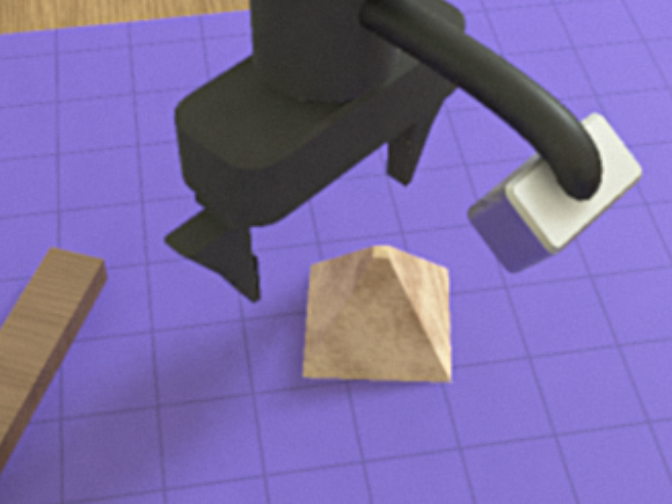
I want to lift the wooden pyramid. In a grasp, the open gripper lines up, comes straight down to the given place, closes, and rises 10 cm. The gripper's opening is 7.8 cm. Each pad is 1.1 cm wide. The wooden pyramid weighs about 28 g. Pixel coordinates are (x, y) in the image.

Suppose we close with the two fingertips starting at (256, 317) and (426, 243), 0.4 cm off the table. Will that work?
No.
